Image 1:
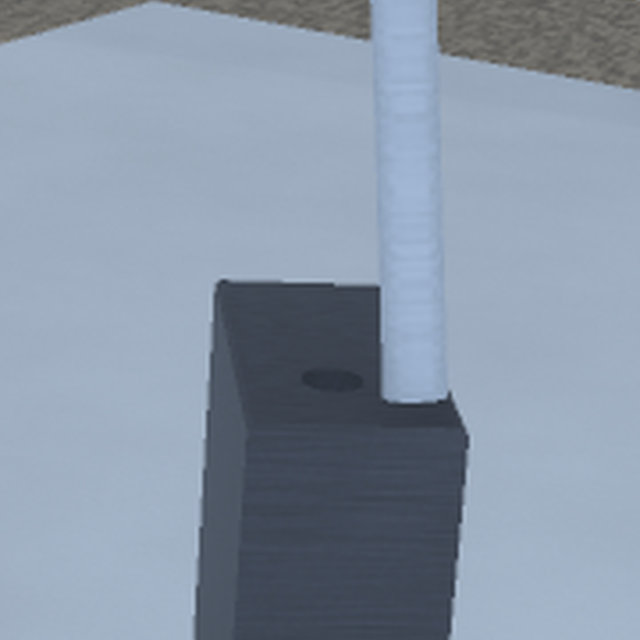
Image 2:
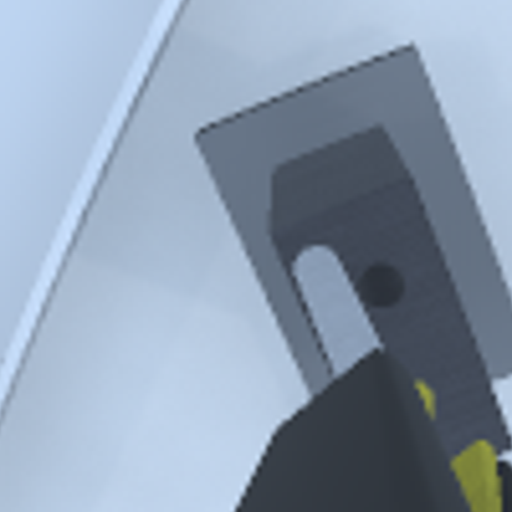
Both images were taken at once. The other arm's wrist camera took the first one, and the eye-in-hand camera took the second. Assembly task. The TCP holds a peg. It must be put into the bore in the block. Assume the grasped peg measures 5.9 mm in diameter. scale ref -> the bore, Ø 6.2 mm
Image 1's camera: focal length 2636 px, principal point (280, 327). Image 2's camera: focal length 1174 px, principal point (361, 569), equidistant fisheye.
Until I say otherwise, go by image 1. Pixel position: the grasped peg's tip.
(415, 396)
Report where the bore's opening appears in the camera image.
(332, 380)
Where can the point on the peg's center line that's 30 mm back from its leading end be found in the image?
(405, 68)
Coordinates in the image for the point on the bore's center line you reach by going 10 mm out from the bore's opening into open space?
(340, 278)
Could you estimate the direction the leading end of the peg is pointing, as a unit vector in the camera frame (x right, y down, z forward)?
[0.04, 0.99, 0.14]
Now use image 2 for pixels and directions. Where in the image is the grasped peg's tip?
(316, 266)
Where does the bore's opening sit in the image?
(381, 286)
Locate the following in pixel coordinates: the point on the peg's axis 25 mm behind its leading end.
(355, 353)
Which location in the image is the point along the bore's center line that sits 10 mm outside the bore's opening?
(387, 307)
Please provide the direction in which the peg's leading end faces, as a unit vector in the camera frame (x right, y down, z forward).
[-0.21, -0.61, 0.77]
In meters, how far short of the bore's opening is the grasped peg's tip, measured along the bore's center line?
0.0008 m
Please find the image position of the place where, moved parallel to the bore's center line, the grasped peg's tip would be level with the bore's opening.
(316, 265)
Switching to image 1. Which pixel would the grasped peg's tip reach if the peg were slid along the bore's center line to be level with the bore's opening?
(414, 404)
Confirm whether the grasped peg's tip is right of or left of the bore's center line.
right
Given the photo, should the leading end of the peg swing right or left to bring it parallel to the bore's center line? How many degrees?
left, 6 deg
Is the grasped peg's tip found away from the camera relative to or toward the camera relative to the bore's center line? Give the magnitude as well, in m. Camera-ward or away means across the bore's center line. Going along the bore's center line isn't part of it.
toward, 0.0048 m
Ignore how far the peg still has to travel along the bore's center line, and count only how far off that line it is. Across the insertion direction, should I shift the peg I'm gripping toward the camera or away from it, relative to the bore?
I should shift it away from the camera.
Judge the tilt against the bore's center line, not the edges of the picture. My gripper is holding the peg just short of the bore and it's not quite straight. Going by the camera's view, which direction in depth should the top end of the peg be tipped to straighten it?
Toward the camera
